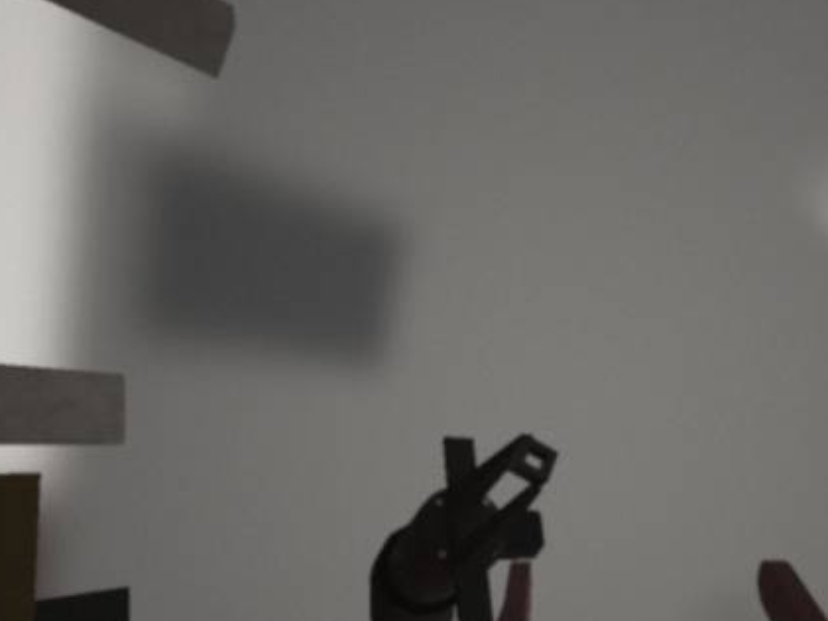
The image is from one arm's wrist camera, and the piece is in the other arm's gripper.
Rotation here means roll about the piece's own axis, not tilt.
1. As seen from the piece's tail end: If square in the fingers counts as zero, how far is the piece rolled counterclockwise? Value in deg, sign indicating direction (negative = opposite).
29
